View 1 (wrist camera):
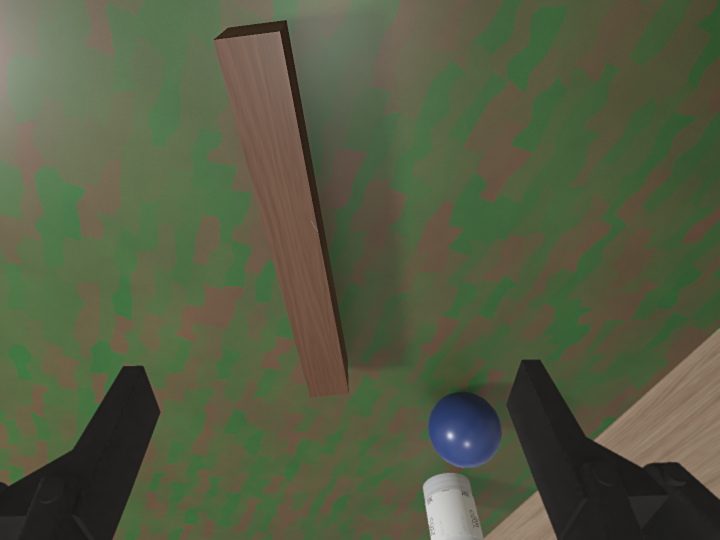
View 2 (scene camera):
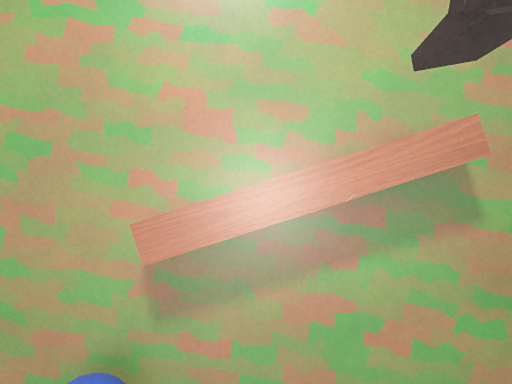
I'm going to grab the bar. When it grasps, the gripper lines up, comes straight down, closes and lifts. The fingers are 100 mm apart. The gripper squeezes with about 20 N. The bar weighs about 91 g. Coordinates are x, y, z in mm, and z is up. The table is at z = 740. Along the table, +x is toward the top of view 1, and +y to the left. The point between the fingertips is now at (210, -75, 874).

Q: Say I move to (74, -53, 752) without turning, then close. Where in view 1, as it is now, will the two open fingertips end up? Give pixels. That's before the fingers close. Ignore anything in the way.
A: (233, 376) and (383, 373)

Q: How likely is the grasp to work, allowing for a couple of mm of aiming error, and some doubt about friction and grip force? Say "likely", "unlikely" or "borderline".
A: likely

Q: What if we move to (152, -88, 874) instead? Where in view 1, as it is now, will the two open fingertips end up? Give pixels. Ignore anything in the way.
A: (234, 497) and (516, 488)

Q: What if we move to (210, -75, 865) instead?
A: (162, 364) and (503, 359)

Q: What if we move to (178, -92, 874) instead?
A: (235, 454) and (546, 446)

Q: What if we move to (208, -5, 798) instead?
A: (37, 249) and (287, 249)

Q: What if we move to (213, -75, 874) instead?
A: (149, 382) and (515, 376)

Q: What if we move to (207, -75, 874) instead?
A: (155, 397) and (511, 390)

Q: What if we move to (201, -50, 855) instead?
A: (99, 364) and (414, 359)

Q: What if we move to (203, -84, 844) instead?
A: (215, 331) and (509, 328)
